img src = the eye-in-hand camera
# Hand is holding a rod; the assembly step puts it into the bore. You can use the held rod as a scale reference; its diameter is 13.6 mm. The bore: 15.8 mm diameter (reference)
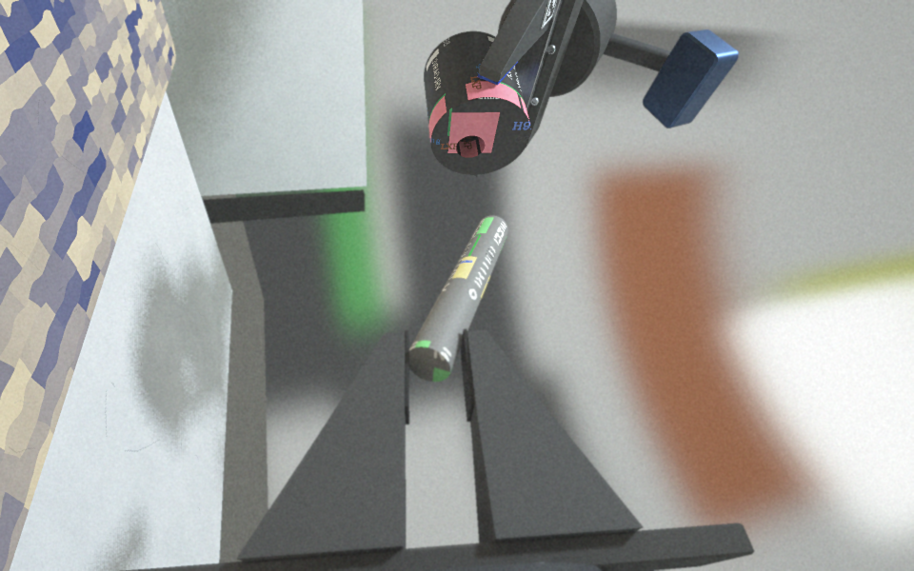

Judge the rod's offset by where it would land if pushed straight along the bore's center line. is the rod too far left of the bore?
no
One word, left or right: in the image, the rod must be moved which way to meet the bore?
left
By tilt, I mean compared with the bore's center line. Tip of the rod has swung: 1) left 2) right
2
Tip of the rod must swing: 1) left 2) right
1
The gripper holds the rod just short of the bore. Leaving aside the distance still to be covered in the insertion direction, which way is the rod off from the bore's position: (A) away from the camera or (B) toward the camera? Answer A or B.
B
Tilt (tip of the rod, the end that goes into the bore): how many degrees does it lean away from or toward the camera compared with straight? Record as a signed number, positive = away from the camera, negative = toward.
32°
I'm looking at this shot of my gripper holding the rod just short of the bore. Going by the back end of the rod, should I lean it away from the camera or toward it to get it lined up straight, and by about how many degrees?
Away from the camera, 32°
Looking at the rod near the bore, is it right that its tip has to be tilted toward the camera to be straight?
Yes
